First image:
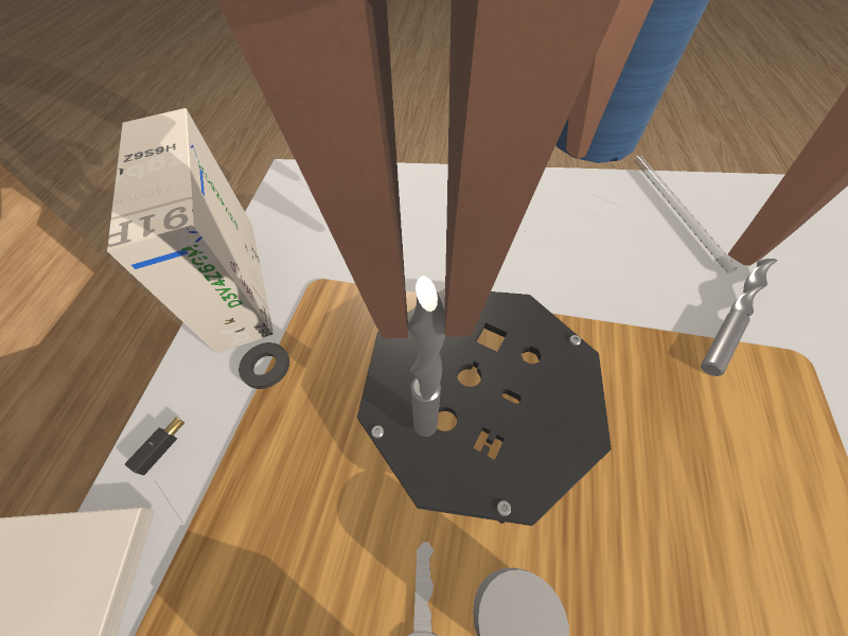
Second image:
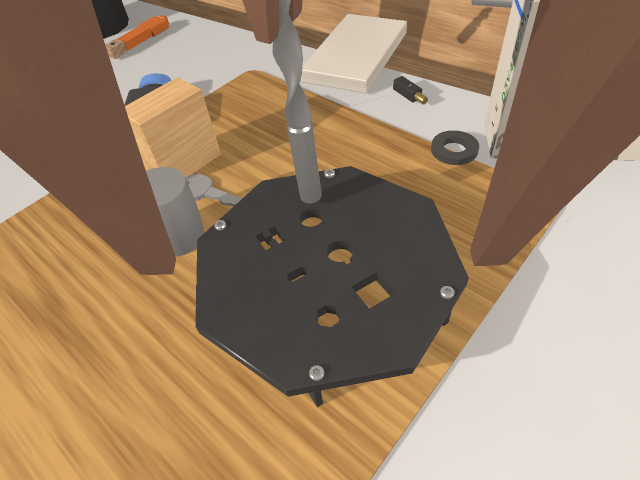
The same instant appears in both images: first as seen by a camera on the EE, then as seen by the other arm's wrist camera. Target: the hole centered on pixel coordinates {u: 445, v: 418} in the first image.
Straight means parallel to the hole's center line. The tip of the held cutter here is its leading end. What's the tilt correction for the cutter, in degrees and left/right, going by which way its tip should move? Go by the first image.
3° right
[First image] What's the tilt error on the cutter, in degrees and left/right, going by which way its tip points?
3° left
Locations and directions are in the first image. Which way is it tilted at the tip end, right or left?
left
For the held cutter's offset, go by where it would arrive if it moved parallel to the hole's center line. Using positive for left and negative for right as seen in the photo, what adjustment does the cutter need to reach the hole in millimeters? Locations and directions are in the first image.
-9.3 mm
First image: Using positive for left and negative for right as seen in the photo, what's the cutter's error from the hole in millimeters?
+9.3 mm
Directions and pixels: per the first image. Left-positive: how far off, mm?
9.3 mm
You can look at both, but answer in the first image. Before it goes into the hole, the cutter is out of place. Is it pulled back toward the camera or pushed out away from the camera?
Pulled back
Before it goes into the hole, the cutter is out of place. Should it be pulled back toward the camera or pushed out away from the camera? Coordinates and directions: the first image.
Pushed out
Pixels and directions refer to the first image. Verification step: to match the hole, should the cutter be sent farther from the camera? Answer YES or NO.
YES
